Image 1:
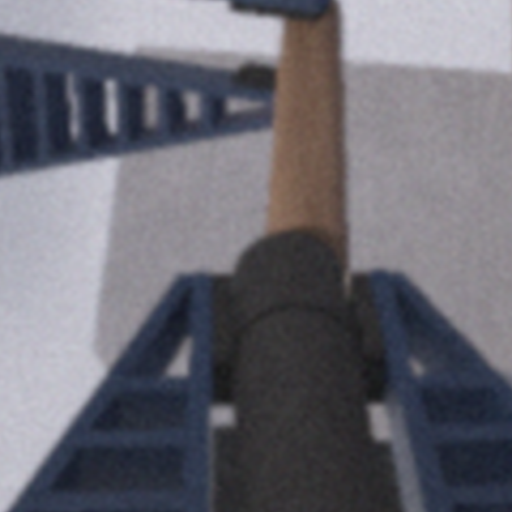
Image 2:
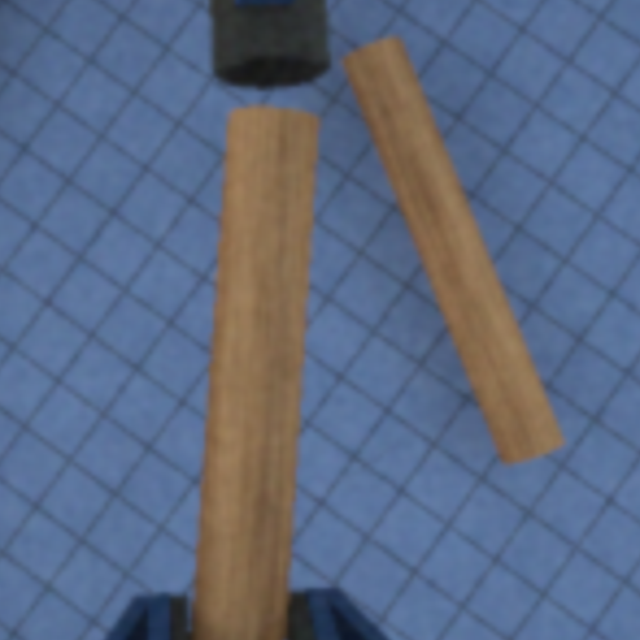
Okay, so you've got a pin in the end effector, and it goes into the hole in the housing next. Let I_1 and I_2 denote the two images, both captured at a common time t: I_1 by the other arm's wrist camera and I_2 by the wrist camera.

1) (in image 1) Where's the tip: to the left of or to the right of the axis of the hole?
Right

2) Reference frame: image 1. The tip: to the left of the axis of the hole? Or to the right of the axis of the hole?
Right

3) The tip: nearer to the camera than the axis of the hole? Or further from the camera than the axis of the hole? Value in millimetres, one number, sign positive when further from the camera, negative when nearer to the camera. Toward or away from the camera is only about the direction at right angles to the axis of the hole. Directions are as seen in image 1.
0.5

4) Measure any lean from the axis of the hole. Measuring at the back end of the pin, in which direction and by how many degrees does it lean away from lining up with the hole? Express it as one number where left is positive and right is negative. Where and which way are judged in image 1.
-5°

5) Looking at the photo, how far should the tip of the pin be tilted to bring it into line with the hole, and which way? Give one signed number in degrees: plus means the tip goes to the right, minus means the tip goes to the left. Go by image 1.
5°

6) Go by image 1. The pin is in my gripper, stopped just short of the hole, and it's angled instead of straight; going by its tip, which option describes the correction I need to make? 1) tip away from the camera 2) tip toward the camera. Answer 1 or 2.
2

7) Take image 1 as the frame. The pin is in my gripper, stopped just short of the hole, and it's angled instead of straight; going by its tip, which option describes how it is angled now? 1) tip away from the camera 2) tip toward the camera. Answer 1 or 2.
1
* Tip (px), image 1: (306, 261)
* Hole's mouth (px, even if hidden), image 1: (287, 280)
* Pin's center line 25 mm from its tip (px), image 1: (309, 158)
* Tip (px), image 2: (273, 116)
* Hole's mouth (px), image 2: (271, 72)
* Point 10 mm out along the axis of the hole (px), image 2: (275, 152)
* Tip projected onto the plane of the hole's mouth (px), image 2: (271, 79)
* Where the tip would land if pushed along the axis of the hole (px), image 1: (309, 281)
